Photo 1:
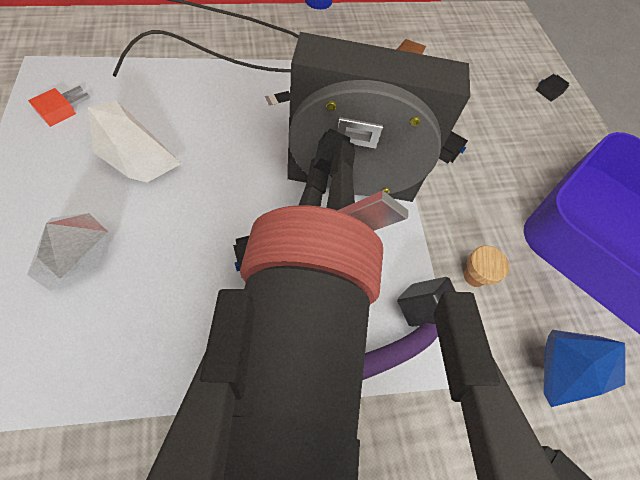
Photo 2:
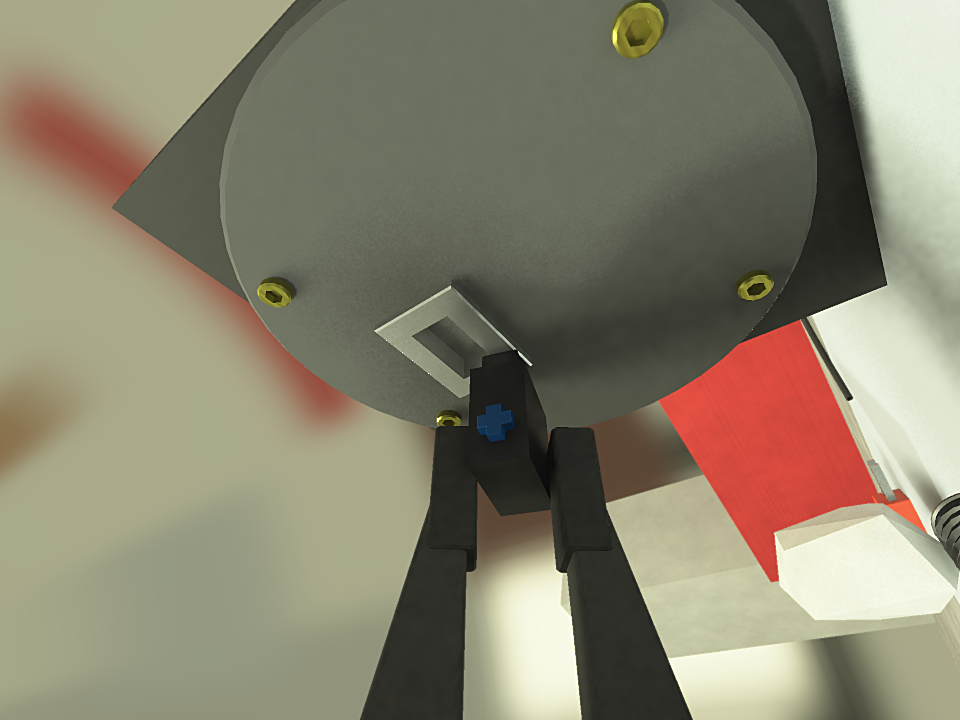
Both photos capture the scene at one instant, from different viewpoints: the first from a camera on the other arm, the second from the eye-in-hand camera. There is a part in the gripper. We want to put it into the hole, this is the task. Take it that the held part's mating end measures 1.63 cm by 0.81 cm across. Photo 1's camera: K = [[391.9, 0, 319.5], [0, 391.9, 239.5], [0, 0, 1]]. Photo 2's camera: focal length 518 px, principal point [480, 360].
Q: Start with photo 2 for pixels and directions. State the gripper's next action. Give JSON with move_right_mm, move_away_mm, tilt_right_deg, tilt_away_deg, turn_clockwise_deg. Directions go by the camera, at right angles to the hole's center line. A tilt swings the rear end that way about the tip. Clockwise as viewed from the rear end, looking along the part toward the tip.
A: {"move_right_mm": -12.1, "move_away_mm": -8.1, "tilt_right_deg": 0, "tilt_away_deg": 0, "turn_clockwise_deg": -19}
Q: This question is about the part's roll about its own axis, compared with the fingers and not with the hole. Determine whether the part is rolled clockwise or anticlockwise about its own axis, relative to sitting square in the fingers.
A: anticlockwise
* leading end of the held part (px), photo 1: [337, 136]
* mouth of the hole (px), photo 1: [358, 134]
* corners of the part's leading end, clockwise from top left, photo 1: [330, 128], [349, 137], [344, 143], [325, 135]
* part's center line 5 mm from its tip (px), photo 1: [336, 141]
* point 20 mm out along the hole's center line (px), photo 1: [355, 157]
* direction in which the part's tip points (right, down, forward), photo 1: [0.15, -0.87, 0.47]
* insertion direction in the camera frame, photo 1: [0.15, -0.87, 0.47]
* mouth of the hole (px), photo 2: [456, 349]
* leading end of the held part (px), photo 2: [509, 373]
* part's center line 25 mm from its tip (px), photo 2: [513, 469]
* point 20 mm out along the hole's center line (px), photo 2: [452, 425]
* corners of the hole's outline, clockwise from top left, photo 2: [411, 336], [447, 316], [498, 362], [463, 379]
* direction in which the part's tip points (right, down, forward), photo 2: [0.01, -0.75, 0.66]
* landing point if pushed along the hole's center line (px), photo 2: [509, 373]
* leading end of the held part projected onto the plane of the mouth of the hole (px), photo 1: [337, 136]
